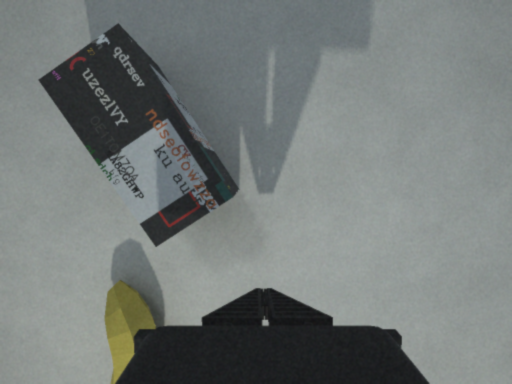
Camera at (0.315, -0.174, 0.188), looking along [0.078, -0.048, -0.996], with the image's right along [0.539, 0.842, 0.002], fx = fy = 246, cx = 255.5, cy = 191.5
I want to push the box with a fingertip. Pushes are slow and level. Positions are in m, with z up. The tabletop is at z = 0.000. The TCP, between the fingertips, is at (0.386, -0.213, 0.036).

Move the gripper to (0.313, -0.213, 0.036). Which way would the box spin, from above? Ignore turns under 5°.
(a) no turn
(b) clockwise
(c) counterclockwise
a

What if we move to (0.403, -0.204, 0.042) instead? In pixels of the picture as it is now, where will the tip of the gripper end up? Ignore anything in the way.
(291, 314)

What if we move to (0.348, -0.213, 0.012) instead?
(234, 236)

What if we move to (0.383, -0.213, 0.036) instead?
(261, 291)
